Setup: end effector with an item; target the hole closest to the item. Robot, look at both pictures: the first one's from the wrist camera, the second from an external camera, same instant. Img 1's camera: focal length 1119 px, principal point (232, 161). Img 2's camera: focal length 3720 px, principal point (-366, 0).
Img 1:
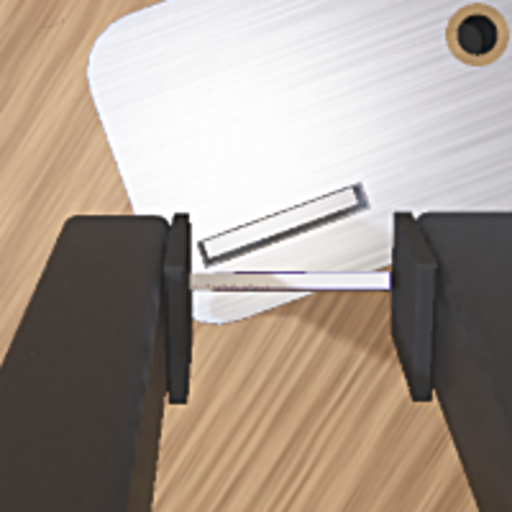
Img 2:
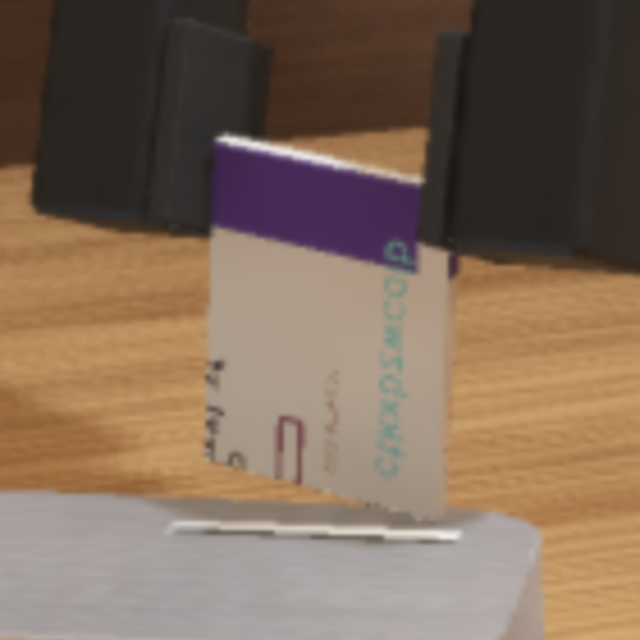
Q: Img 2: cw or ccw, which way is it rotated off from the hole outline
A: cw
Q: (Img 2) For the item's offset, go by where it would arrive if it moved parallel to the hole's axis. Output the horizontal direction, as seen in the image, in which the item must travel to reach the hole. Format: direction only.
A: left
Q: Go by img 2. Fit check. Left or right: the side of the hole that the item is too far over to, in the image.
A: Right
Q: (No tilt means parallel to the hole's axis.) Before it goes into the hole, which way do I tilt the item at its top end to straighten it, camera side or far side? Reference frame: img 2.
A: Far side
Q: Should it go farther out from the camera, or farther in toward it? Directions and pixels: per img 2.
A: Farther in toward the camera, 9.3 mm.
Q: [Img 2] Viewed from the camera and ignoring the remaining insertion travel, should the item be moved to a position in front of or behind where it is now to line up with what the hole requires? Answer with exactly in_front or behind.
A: in_front
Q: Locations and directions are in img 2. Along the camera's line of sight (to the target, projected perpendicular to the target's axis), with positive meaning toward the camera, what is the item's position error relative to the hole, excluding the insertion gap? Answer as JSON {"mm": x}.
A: {"mm": -9.3}
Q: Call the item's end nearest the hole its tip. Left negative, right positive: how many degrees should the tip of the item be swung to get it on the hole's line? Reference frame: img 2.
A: 3°
